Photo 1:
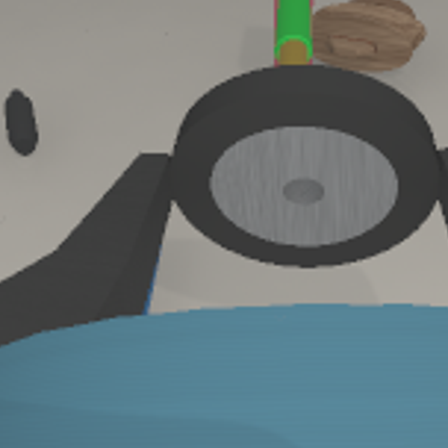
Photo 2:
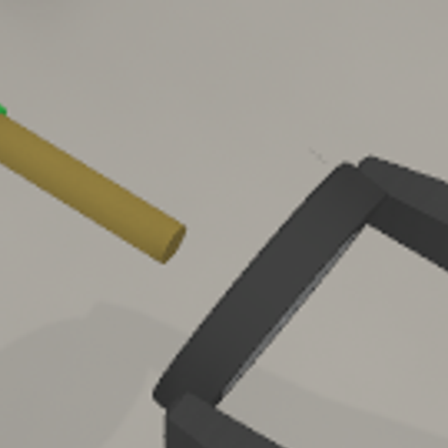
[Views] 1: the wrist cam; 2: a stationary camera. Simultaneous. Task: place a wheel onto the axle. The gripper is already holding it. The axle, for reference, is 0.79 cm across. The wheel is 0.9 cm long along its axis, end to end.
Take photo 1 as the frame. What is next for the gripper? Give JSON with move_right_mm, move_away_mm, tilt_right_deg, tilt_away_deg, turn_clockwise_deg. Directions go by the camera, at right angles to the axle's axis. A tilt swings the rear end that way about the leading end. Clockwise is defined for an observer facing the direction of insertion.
{"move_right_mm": -2.7, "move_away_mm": -1.1, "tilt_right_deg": 2, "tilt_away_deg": -12, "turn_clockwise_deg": 0}
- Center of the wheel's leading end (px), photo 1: [305, 160]
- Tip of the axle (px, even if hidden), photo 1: [292, 123]
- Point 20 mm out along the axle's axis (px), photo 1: [291, 172]
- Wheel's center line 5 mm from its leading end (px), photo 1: [304, 177]
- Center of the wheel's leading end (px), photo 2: [247, 278]
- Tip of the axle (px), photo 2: [174, 245]
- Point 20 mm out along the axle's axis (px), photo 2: [271, 305]
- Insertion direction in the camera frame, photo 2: [-0.78, -0.48, 0.39]
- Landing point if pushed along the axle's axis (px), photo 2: [181, 238]
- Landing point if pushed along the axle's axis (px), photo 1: [304, 128]

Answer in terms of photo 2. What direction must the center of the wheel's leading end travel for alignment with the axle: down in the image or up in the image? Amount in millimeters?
Down, 1.7 mm

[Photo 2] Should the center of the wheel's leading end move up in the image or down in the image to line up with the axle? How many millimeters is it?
Down, 1.7 mm
